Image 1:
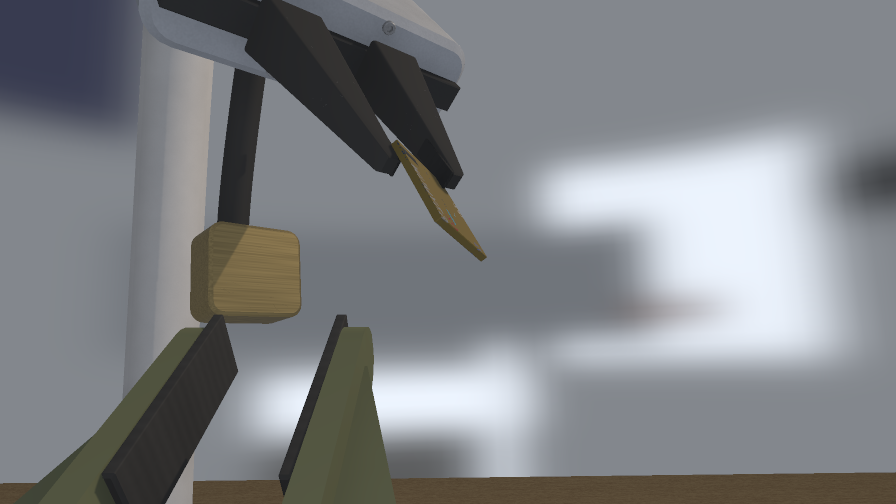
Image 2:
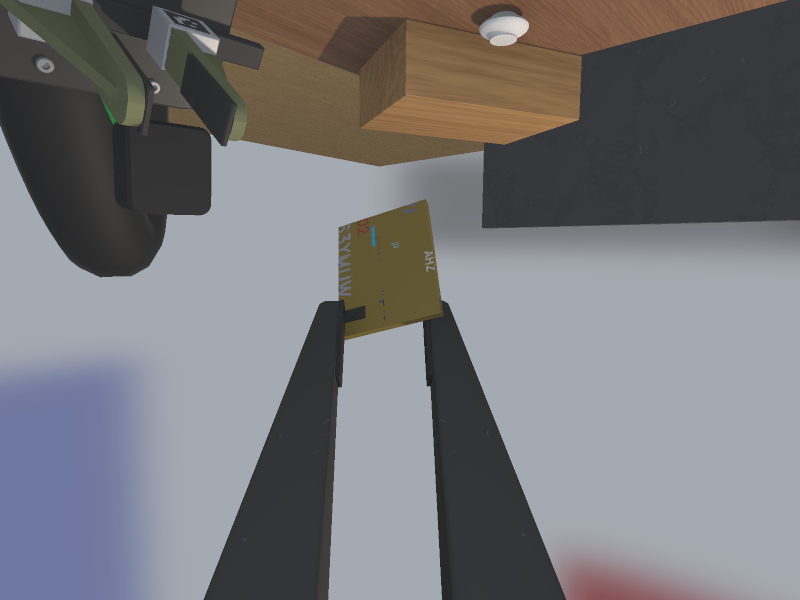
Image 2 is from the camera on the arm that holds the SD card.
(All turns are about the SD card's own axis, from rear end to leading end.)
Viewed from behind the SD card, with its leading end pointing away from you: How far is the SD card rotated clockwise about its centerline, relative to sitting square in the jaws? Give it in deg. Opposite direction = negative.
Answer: -23

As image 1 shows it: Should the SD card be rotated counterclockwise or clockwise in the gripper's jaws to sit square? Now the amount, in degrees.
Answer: Counterclockwise, 23 degrees

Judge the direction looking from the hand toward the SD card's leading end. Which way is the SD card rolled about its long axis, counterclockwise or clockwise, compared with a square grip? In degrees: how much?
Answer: Counterclockwise, 23 degrees

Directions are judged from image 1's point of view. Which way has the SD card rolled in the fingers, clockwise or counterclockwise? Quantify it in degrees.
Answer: Clockwise, 23 degrees
